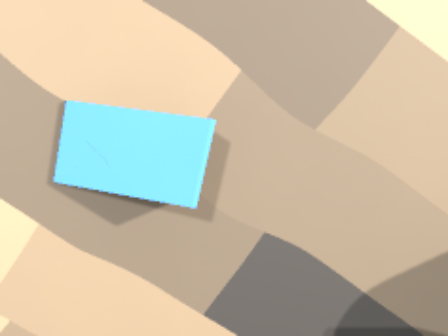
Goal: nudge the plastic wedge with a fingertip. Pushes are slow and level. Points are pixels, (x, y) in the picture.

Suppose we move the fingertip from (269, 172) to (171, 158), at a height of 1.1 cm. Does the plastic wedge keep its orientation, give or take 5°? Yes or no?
Yes

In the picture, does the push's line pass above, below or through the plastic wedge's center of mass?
Through it

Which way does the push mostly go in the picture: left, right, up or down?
left
